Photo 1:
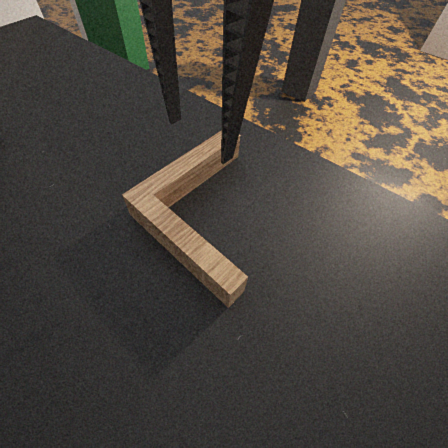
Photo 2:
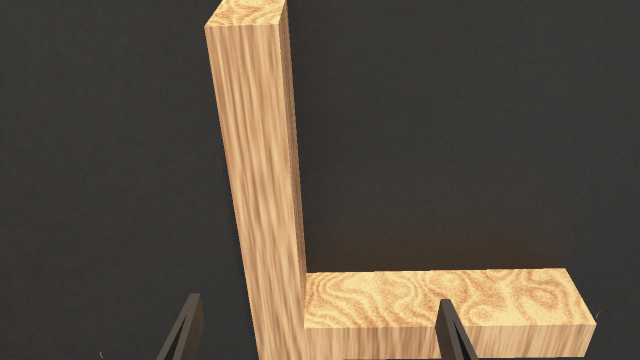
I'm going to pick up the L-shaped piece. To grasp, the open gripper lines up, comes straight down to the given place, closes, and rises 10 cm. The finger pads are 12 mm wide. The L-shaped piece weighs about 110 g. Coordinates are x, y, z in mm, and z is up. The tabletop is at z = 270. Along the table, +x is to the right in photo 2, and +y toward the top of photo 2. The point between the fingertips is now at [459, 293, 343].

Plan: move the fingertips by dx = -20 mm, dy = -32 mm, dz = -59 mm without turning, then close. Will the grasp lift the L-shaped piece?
Yes

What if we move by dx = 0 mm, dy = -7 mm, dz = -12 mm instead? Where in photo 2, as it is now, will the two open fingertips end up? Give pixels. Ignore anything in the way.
[212, 296] and [428, 300]

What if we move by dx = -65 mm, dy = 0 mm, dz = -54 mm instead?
[63, 199] and [242, 203]
